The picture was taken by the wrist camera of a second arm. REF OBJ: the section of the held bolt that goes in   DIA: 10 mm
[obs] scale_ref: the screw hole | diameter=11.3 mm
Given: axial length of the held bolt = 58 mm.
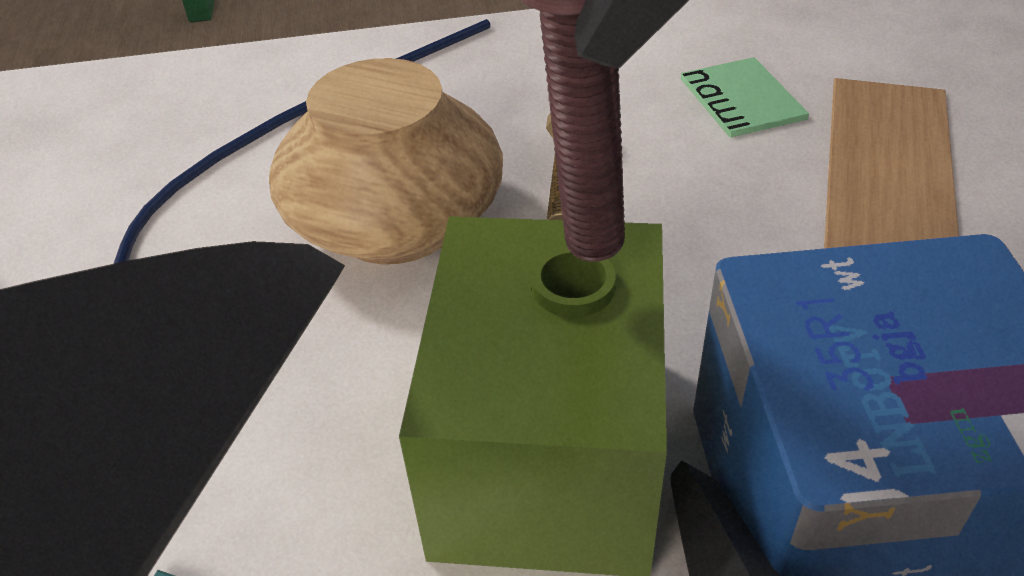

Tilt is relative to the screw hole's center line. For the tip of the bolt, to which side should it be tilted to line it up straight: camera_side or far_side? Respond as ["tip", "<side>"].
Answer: ["tip", "camera_side"]

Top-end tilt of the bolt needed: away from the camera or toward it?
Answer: The top end needs tilting 7.4° away from the camera.

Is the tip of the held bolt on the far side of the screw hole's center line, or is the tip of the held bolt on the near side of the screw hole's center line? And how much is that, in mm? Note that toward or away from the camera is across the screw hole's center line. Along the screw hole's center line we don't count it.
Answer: 0.9 mm to the near side

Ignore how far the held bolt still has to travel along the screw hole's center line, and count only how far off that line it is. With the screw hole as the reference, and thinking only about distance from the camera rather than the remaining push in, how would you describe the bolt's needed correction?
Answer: Further from the camera

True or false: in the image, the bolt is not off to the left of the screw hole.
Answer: True

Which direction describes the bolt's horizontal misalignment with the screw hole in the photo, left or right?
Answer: Right

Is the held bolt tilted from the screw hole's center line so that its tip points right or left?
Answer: Right

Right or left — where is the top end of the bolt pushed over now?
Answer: It is pushed over to the left.
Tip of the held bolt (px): (595, 240)
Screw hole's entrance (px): (573, 274)
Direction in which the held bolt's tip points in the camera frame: [0.12, 0.61, 0.78]
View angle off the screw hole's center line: 45.8°
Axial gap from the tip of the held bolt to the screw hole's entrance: 9.0 mm
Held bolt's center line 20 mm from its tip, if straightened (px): (598, 140)
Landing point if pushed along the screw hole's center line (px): (594, 279)
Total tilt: 8.4°
